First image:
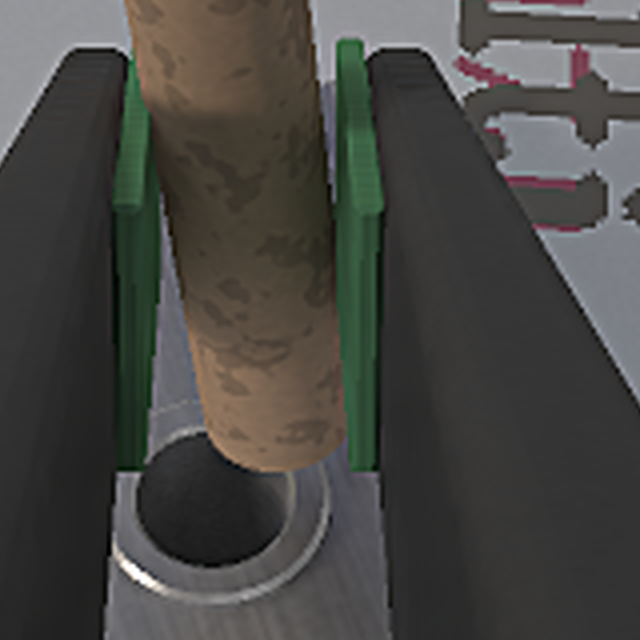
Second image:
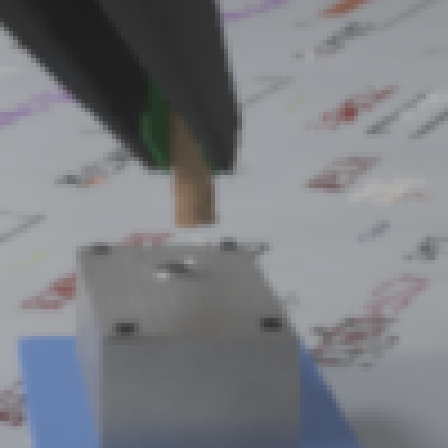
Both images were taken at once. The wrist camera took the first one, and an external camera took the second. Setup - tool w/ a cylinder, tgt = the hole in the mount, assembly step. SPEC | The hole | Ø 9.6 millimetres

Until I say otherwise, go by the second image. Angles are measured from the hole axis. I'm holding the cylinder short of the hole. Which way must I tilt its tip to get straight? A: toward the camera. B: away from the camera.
B
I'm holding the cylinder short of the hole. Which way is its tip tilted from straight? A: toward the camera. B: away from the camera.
A
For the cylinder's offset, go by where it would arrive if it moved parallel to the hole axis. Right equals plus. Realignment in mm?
-4.0 mm
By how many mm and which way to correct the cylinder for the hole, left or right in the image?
4.0 mm left
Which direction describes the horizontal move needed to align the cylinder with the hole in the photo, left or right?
Left
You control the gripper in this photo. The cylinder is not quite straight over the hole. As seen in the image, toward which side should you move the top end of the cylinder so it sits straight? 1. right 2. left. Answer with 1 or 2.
1
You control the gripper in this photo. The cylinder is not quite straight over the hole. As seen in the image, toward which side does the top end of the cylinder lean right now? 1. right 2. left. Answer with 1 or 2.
2
